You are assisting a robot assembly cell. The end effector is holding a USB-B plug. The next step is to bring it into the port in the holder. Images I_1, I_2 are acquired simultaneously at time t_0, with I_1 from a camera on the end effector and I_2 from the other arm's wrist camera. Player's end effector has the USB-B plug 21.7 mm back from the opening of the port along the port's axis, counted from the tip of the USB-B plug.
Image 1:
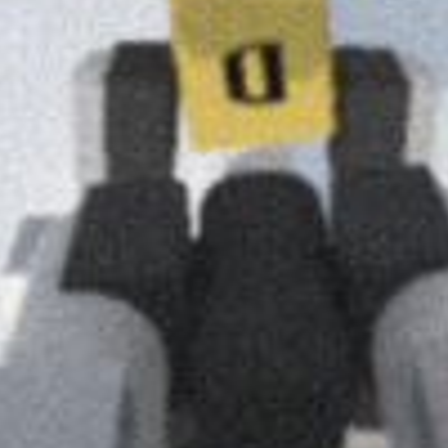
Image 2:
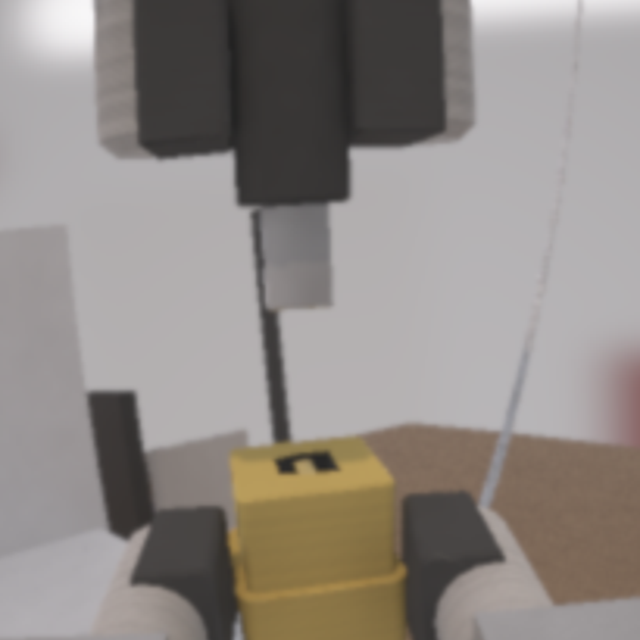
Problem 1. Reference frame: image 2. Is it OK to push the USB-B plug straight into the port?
No. Twist the USB-B plug 4 degrees counterclockwise, as seen from its back end. Shift the USB-B plug 0.005 m away from the camera. Then guide it straight in.
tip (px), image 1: (258, 180)
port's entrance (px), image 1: (254, 75)
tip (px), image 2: (298, 305)
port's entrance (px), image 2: (305, 463)
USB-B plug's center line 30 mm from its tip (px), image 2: (286, 55)
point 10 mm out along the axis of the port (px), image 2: (300, 390)
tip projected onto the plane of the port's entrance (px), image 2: (308, 477)
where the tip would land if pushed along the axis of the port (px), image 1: (255, 112)
